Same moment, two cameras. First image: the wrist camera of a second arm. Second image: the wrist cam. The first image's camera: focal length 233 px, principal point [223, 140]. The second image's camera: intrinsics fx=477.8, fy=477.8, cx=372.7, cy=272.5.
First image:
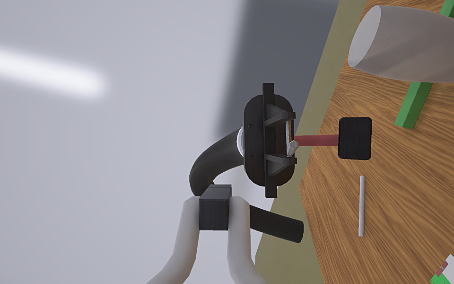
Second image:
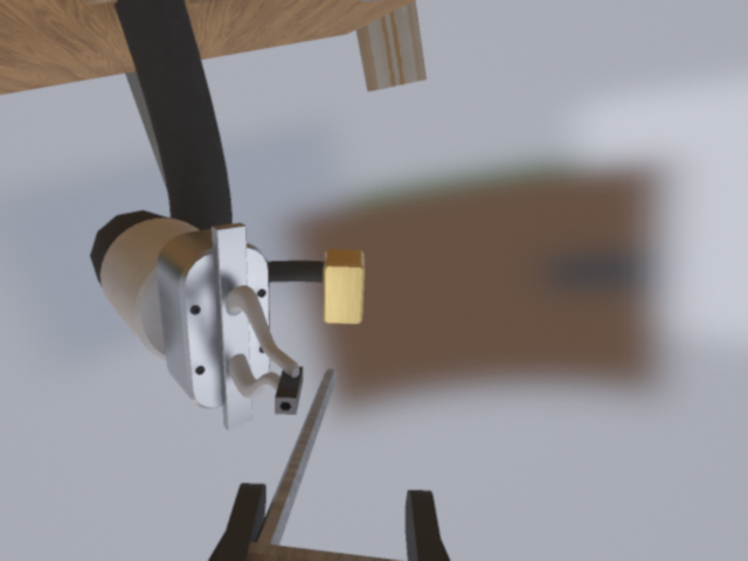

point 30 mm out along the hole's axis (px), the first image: [226, 182]
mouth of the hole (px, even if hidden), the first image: [221, 196]
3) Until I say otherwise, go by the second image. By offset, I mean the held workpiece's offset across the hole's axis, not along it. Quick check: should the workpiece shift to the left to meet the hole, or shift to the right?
It should shift to the left.
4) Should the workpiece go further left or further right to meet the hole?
left
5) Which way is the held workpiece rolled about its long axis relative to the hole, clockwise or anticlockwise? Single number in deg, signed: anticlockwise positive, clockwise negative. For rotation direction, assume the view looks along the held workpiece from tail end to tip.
-0.6
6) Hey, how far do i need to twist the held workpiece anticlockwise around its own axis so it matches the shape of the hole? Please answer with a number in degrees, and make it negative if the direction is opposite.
0.6
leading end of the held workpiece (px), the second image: [331, 374]
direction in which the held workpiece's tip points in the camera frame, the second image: [0.07, -0.21, 0.98]
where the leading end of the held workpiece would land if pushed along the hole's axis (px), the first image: [309, 145]
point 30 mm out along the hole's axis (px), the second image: [272, 460]
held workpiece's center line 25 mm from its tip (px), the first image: [292, 148]
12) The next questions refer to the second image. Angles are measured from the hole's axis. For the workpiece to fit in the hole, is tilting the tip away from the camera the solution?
No
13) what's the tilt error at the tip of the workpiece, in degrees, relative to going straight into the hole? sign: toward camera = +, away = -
-8.4°
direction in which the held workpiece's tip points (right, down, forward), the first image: [-0.24, -0.12, -0.96]
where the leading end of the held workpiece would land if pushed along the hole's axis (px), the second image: [335, 336]
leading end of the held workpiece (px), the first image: [294, 144]
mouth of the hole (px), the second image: [285, 406]
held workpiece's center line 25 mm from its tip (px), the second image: [317, 410]
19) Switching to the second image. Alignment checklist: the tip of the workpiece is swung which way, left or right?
right
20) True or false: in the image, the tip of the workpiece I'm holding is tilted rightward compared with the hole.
True
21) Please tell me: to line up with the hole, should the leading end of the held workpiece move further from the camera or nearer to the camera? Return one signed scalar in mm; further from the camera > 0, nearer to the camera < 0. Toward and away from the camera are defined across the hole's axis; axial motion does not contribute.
35.3
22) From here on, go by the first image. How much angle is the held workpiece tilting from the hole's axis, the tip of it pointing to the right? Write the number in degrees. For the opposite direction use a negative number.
-9.3
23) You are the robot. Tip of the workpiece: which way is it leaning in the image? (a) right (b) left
b
